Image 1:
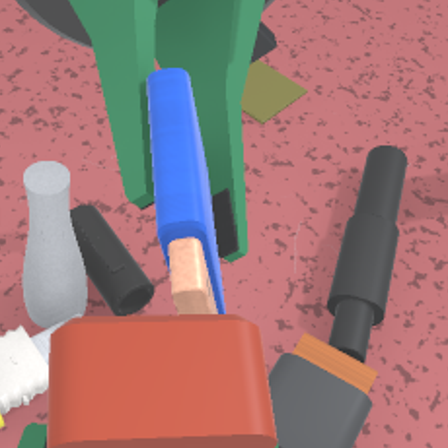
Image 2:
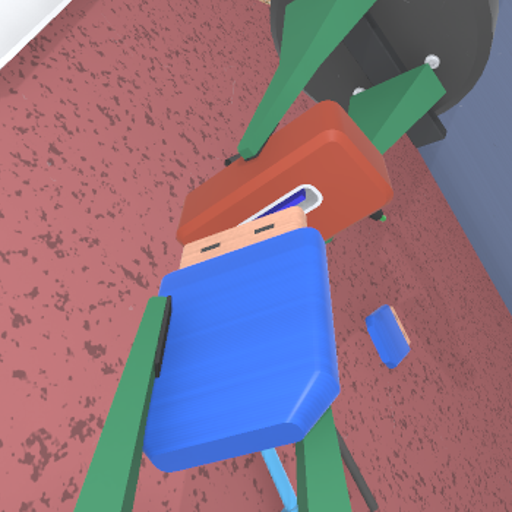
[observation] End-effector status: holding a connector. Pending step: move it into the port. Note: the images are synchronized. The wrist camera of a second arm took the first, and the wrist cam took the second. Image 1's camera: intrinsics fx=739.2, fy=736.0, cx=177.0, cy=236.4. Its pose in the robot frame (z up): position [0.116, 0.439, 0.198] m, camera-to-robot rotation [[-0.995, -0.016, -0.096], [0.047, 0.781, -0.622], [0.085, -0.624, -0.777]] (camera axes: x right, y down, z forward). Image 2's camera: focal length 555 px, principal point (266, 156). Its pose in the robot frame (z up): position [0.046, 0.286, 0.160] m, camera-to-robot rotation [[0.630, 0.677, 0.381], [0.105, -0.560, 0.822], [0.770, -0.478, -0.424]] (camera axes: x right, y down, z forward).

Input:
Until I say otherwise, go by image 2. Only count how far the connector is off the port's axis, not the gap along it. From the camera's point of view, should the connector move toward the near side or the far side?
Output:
Toward the far side.
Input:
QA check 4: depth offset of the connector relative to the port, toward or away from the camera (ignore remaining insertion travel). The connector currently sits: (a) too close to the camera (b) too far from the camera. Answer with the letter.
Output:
a
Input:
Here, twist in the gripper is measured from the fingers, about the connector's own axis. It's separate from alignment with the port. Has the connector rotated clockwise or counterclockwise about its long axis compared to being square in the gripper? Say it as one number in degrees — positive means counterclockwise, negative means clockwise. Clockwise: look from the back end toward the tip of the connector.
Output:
30
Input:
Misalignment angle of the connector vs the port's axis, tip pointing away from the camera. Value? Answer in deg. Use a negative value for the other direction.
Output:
0
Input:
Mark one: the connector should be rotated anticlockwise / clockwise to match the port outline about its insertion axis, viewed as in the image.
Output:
anticlockwise
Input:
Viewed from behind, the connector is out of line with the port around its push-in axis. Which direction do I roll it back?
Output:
Counterclockwise
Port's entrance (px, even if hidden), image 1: (157, 397)
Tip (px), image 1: (200, 332)
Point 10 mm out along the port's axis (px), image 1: (153, 338)
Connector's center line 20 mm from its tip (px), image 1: (190, 230)
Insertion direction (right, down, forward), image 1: [0.07, 0.83, -0.55]
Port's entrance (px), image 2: (265, 223)
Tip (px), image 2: (243, 233)
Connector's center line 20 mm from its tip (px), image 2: (237, 302)
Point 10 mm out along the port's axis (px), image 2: (264, 251)
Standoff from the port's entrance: 10.8 mm
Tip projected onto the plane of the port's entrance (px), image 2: (246, 203)
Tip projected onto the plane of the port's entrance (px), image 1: (206, 395)
